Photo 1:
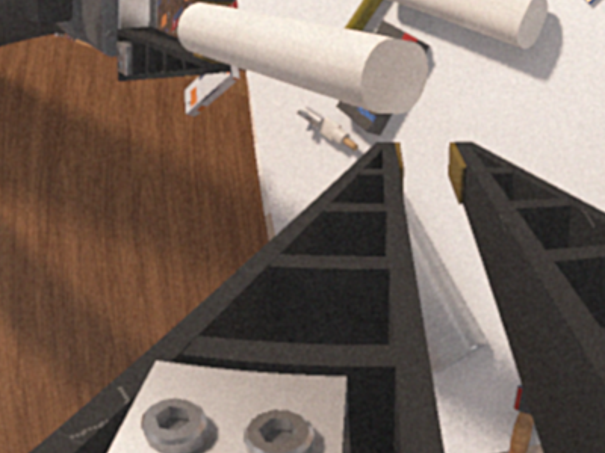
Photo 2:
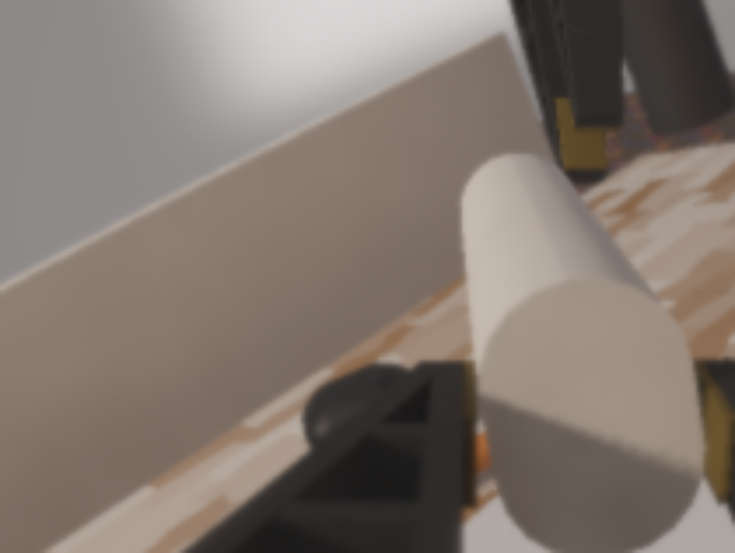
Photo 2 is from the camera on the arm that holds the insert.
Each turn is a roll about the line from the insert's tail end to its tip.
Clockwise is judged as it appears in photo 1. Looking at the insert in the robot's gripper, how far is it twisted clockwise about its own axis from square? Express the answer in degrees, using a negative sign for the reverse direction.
11
